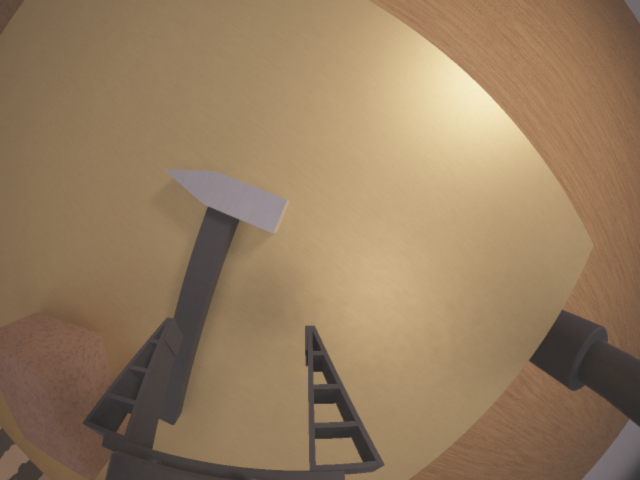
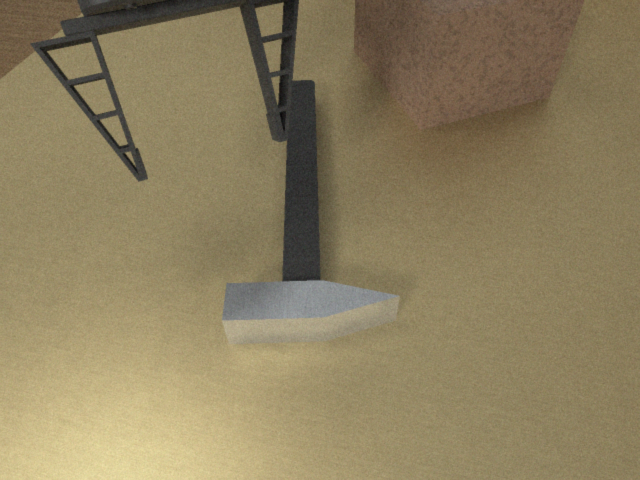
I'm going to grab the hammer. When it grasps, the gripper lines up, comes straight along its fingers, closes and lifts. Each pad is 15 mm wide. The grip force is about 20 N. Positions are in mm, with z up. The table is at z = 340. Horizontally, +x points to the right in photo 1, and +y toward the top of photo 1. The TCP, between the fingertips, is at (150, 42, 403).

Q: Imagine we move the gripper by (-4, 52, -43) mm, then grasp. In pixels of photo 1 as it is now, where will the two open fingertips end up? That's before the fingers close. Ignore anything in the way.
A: (195, 224) and (298, 224)

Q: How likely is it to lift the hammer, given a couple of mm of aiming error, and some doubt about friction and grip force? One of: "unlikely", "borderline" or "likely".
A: unlikely

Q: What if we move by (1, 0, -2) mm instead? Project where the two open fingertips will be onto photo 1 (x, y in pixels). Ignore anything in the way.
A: (181, 326) and (307, 332)

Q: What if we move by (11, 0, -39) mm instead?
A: (219, 305) and (323, 308)

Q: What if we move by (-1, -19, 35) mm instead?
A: (154, 393) and (304, 410)

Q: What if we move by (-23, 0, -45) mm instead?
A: (177, 300) and (270, 305)
